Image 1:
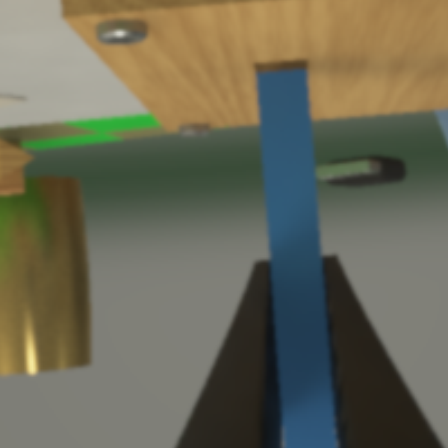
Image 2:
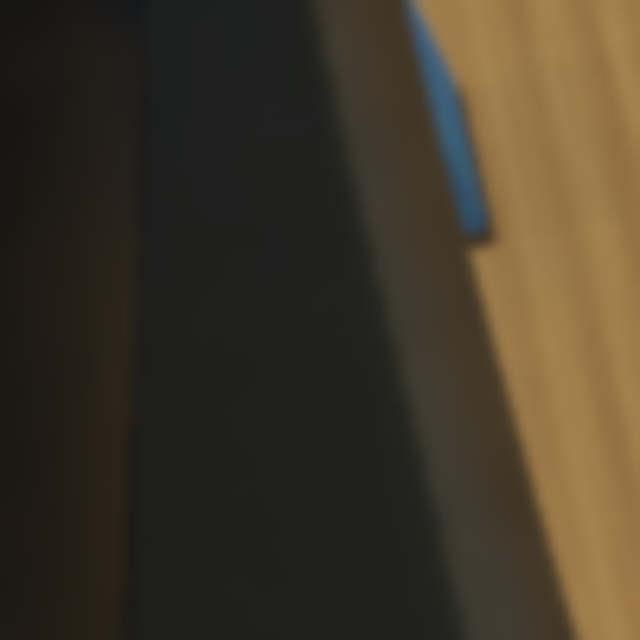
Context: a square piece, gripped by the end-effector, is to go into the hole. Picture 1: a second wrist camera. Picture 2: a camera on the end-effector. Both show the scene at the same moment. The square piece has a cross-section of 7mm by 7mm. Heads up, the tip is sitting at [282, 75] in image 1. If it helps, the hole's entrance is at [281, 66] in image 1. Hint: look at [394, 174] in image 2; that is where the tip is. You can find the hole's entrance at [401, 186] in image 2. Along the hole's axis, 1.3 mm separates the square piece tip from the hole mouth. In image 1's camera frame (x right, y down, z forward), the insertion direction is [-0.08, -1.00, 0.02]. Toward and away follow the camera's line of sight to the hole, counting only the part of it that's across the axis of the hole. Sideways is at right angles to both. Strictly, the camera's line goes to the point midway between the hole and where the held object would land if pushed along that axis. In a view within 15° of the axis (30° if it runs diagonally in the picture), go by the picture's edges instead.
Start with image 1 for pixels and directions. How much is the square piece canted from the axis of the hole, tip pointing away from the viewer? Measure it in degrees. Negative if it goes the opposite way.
0
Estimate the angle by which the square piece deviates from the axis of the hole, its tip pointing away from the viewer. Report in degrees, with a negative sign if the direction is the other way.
0
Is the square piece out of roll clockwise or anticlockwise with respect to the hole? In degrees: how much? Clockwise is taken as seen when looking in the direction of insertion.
0°
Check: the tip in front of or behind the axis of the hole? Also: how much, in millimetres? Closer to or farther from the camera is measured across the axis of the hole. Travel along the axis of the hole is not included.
In front, 0.1 mm
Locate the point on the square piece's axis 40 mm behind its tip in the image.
[304, 363]
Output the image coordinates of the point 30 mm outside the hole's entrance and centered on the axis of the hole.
[298, 281]
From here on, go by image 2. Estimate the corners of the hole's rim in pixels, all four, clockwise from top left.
[308, 131], [462, 85], [498, 243], [337, 290]
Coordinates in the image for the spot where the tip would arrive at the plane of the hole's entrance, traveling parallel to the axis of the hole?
[402, 188]
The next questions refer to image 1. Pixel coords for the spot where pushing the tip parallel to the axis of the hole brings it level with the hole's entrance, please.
[281, 65]
